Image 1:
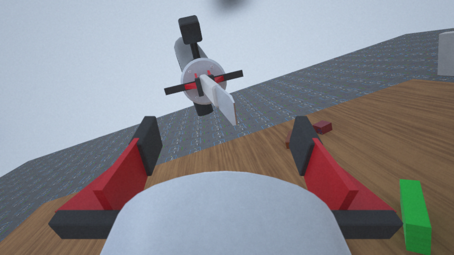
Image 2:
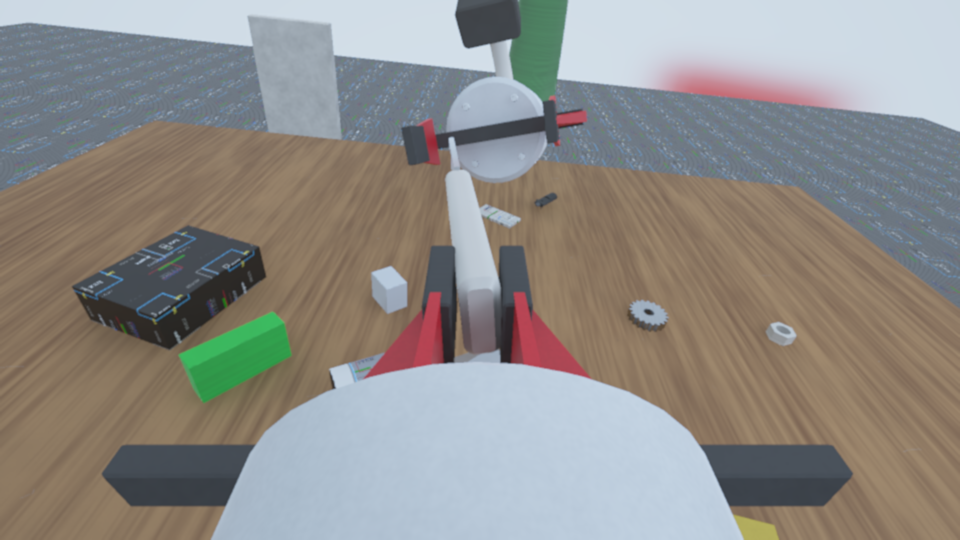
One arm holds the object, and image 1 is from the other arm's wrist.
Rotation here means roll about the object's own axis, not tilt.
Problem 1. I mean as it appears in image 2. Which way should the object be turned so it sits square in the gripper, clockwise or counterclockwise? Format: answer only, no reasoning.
Clockwise
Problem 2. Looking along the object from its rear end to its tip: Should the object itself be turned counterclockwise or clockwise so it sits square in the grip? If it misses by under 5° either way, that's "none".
none
